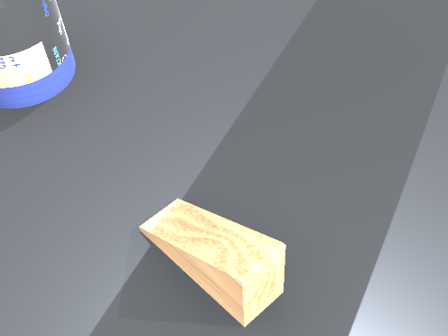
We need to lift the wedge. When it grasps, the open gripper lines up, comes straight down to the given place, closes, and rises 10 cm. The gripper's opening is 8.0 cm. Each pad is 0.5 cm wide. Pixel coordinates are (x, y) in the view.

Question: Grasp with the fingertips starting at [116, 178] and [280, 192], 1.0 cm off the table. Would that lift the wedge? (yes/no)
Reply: no
